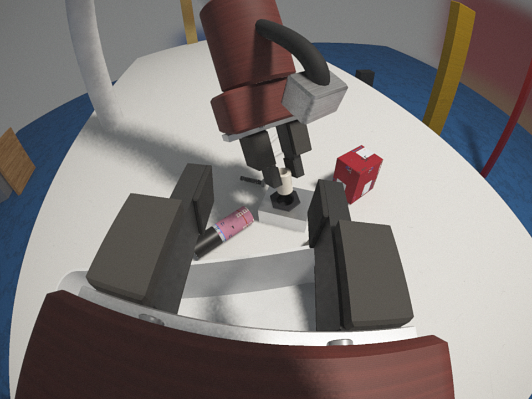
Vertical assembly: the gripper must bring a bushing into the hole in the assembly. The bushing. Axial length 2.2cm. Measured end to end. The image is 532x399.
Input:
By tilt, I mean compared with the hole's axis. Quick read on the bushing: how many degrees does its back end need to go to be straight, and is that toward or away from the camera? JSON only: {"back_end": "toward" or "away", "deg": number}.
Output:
{"back_end": "toward", "deg": 6}

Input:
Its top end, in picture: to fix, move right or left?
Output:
right

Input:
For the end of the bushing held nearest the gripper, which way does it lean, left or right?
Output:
left
